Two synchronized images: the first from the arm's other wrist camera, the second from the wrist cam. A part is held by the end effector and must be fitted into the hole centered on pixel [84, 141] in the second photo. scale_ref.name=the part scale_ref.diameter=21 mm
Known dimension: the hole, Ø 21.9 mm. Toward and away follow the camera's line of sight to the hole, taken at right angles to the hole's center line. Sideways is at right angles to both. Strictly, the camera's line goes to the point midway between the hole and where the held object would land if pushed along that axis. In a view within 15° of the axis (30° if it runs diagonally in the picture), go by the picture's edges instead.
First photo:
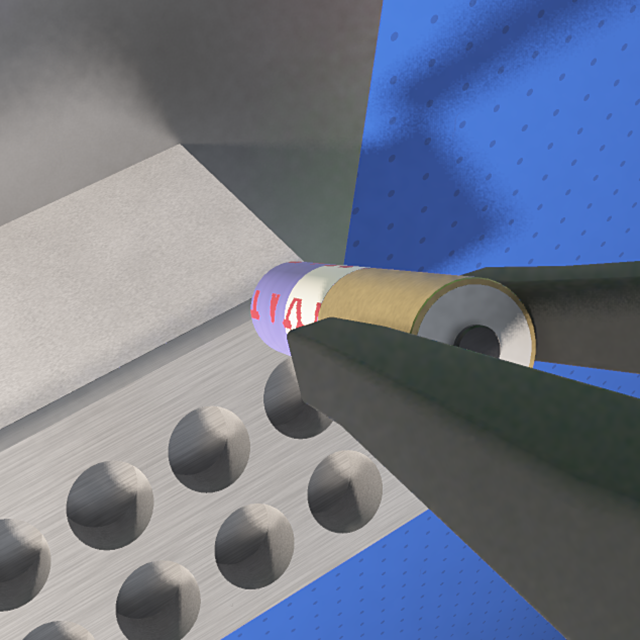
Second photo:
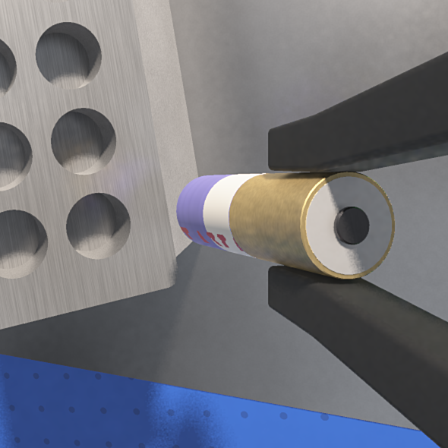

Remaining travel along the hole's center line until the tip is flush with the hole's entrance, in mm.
25.9 mm

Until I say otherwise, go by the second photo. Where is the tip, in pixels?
(208, 210)

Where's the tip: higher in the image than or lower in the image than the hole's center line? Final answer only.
lower

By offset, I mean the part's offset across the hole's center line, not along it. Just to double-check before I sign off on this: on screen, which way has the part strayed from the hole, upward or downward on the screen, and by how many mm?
Downward, 18.0 mm

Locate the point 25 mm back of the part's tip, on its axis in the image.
(246, 214)

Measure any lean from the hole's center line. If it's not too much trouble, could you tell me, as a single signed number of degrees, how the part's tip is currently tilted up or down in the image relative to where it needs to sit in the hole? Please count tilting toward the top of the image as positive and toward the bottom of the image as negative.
-2°

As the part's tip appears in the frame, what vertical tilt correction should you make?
Tip tilted up

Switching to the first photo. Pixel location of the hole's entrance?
(209, 449)

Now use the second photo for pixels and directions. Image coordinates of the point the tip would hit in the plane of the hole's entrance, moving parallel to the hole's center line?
(177, 204)

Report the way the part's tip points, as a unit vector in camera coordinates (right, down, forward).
[-0.25, 0.04, 0.97]

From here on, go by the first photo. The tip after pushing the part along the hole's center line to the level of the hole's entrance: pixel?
(253, 301)

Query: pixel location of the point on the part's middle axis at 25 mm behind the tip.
(341, 318)

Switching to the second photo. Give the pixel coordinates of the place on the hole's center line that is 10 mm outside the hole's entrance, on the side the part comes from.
(91, 140)

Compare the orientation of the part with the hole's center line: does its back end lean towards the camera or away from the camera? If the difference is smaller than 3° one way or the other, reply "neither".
neither

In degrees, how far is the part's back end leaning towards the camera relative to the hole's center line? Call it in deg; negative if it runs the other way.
1

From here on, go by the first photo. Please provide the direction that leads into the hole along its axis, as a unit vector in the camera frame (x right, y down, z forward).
[-0.26, 0.01, 0.97]

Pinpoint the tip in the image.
(294, 307)

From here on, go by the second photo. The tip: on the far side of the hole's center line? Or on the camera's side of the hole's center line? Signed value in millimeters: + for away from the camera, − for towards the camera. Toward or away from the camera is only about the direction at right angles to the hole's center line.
34.4

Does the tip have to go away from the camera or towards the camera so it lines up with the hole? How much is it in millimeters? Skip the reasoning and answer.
34.4 mm towards

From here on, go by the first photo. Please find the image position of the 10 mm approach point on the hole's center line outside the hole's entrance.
(222, 458)

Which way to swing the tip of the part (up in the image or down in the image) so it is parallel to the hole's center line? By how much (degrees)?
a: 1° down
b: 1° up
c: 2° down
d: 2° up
c

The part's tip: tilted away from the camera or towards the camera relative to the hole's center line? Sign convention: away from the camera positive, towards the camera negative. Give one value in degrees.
1
